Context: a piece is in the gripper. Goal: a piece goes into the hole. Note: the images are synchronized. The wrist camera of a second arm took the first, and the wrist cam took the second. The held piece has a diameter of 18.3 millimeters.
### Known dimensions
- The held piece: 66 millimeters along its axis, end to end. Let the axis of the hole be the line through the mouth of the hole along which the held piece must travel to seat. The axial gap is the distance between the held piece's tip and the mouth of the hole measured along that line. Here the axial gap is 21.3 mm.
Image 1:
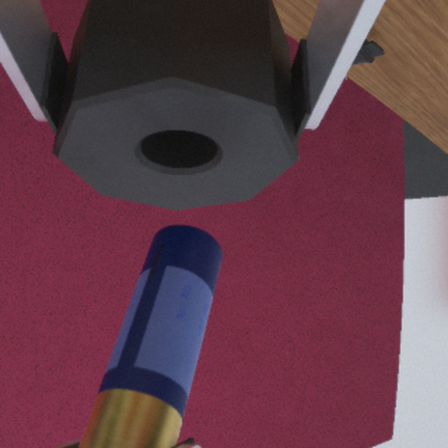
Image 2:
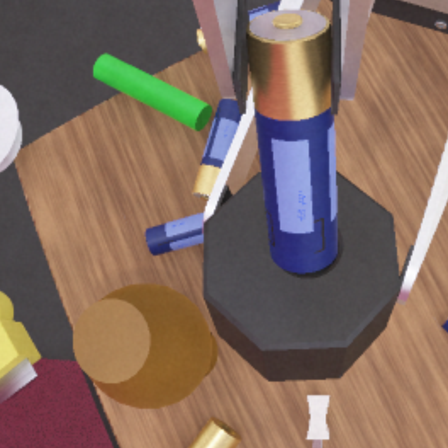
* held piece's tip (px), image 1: (187, 249)
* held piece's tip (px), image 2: (304, 250)
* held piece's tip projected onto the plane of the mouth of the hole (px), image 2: (304, 279)
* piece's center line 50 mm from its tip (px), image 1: (133, 428)
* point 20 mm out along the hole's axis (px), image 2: (307, 214)
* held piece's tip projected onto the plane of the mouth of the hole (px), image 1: (190, 175)
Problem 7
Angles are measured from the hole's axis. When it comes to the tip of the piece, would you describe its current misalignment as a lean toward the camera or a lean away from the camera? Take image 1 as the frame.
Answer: Away
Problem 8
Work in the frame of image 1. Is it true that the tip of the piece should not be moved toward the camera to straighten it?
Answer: No
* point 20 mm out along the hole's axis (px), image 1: (175, 227)
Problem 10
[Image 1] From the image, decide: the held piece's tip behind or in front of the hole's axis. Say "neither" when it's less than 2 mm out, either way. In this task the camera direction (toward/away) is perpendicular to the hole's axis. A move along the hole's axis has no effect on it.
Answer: behind
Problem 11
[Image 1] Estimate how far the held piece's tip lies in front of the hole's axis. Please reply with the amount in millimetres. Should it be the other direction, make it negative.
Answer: -11.0
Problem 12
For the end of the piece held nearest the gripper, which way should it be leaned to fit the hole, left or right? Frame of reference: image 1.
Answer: right
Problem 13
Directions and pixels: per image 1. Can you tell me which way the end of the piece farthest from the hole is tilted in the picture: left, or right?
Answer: Left
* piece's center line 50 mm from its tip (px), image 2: (292, 85)
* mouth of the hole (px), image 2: (307, 244)
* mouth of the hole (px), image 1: (178, 154)
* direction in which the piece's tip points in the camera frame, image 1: [0.22, -0.71, 0.67]
